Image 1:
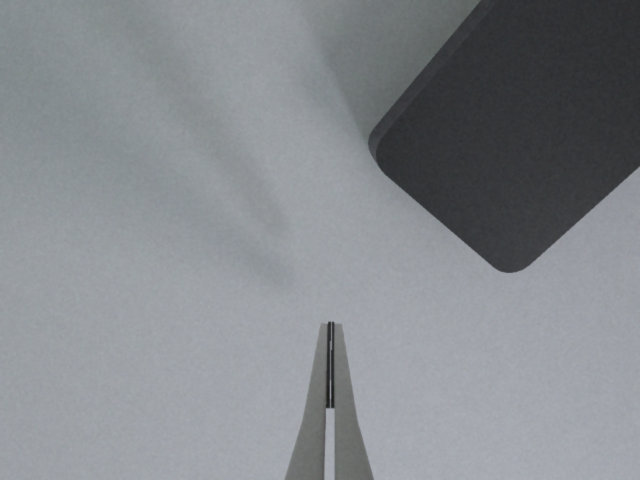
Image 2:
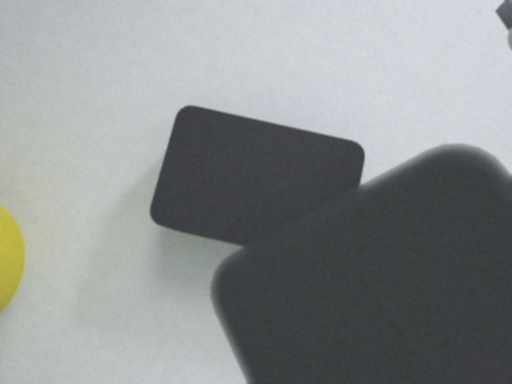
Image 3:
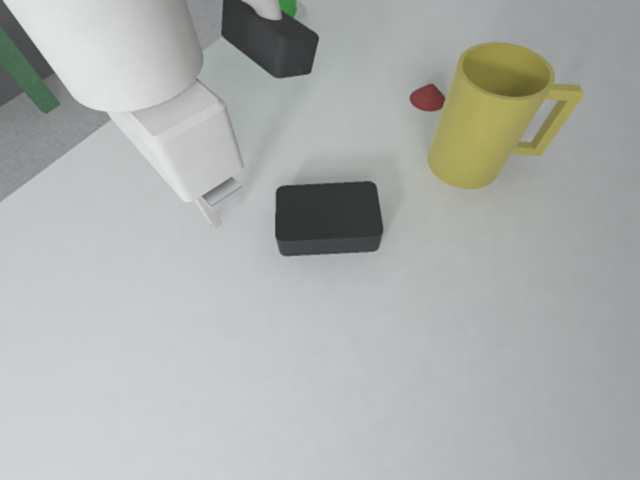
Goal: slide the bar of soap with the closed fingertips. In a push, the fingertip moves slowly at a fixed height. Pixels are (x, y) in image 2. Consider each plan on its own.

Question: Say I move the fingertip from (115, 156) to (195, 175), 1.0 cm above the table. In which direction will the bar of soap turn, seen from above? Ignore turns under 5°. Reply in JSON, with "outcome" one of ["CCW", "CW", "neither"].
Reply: {"outcome": "neither"}

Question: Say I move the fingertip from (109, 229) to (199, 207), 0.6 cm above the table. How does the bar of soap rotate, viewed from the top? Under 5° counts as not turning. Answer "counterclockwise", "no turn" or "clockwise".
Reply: no turn

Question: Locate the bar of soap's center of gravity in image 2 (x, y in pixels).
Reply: (258, 187)

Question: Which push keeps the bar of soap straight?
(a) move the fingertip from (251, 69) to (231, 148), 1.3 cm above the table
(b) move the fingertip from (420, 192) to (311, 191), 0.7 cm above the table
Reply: (b)

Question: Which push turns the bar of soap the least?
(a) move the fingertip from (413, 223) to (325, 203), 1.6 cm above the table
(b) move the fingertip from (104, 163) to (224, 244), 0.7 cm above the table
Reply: (a)

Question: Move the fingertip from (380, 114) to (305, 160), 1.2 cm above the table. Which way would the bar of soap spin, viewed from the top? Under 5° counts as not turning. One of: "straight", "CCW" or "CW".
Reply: CW

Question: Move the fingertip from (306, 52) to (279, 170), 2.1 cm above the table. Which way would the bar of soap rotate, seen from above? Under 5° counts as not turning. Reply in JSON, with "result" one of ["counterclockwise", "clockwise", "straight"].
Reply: {"result": "clockwise"}

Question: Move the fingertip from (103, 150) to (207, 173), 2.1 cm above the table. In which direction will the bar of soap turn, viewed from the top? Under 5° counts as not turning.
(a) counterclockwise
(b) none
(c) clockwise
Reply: b

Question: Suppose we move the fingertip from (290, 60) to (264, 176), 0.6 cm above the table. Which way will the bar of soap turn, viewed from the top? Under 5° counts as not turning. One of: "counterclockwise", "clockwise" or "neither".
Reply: neither
